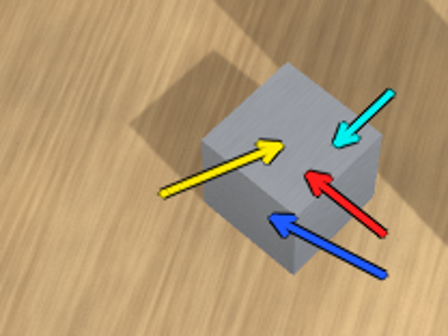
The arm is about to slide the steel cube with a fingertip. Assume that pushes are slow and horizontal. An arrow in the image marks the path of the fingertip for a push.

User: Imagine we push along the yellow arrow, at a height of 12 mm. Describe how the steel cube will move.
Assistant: It slides, and turns clockwise by about 35° (seen from above).
